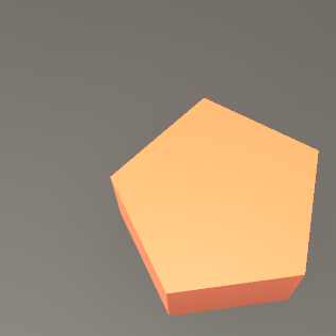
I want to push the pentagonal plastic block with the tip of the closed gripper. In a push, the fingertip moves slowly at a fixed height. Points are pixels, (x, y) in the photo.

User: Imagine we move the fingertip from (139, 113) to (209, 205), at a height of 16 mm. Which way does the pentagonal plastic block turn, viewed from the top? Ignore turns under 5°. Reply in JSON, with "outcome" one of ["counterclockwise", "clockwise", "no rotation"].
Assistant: {"outcome": "no rotation"}

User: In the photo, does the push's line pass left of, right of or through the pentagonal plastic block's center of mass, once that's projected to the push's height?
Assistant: Through it

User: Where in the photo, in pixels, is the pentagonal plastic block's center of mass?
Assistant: (218, 213)

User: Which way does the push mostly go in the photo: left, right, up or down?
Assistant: down
